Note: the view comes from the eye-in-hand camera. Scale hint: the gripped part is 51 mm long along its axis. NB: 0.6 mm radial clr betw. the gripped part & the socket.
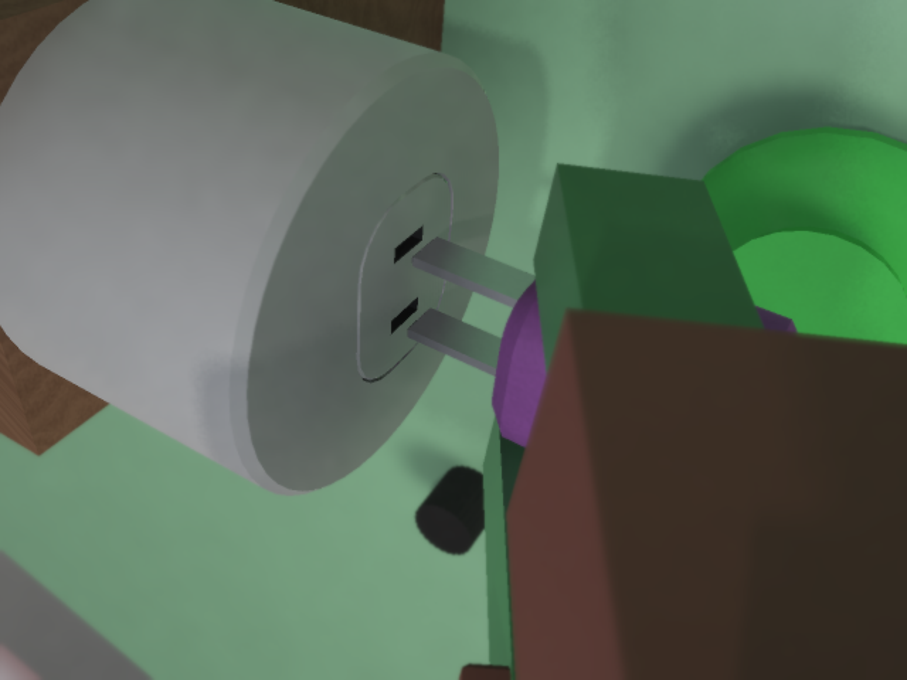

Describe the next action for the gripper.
It's lined up and straight, so guide it straight in.
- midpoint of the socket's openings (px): [406, 280]
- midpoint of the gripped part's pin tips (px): [419, 287]
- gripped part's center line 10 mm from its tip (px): [480, 312]
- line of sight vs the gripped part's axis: 67°
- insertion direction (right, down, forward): [-0.86, -0.38, 0.34]
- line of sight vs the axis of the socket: 66°
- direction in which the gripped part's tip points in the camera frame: [-0.86, -0.38, 0.34]
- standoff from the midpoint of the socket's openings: 2.4 mm
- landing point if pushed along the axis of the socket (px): [405, 281]
